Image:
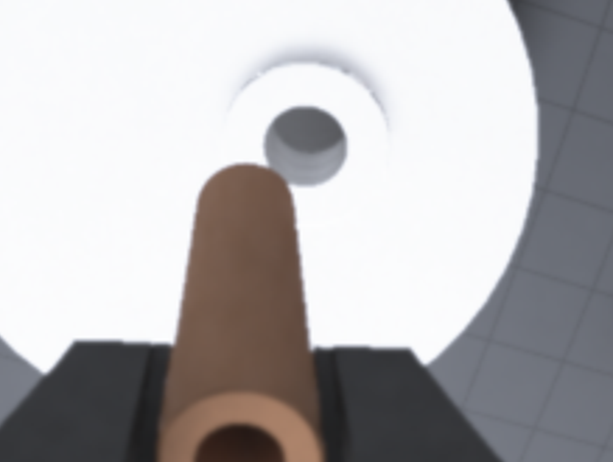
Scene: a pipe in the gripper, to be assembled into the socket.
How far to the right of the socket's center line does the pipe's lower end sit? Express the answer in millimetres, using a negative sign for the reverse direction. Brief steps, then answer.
Tip at (245, 210), socket at (305, 146)
Gap along the axis ≈ 39.3 mm
Pushed straight in, it lands at (269, 132)
Its miss has a component of 36.3 px left
Scale that way ≈ 6.35 px/mm
Offset = 36.3 / 6.35 = 5.7 mm
Final answer: -5.7

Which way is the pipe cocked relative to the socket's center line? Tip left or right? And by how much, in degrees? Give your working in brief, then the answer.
Tip at (245, 210)
50 mm back along its center line: (240, 412)
If it were straight, that would be at (185, 406)
The difference has a component of 54.9 px right
At about 12.47 px/mm, that's 54.9 / 12.47 = 4.4 mm
Its rear end leans asin(4.4 / 50) = 5° that way, so its tip points left
Final answer: left, 5°

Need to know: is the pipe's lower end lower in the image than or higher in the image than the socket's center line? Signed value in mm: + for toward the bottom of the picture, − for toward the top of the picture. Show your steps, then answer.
Tip at (245, 210), socket at (305, 146)
Gap along the axis ≈ 39.3 mm
Pushed straight in, it lands at (269, 132)
Its miss has a component of 13.1 px toward the top of the picture
Scale that way ≈ 6.13 px/mm
Offset = 13.1 / 6.13 = 2.1 mm
Final answer: -2.1
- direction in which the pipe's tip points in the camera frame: [0.01, -0.42, 0.91]
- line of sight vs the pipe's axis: 19°
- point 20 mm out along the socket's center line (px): (299, 183)
